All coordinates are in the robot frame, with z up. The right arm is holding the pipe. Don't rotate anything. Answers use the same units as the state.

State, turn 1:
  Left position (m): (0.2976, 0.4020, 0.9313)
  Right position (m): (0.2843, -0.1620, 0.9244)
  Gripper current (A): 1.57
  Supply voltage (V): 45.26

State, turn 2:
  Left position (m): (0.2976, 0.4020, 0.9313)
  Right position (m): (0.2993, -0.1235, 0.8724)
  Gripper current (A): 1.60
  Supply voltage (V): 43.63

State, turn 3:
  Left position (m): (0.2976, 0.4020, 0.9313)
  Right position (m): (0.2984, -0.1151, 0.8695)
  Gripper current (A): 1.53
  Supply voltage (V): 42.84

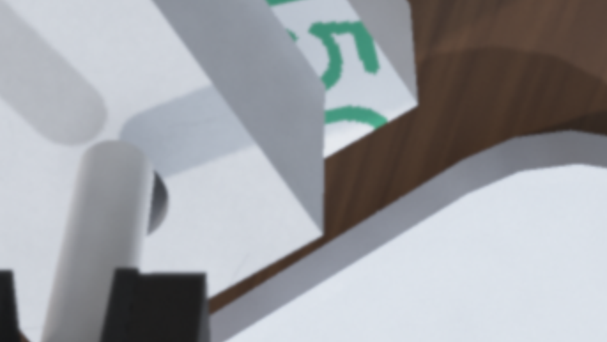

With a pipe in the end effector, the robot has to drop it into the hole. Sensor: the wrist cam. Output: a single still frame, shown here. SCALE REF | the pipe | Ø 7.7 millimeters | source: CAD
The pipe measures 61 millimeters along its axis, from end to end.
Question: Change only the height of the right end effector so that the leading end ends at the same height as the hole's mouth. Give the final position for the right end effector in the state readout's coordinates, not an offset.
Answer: (0.2984, -0.1151, 0.8660)
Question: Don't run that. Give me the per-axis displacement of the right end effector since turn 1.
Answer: (0.0141, 0.0469, -0.0549)
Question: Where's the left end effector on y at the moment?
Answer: 0.4020 m
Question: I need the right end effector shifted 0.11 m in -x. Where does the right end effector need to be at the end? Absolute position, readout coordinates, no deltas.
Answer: (0.1884, -0.1151, 0.8695)
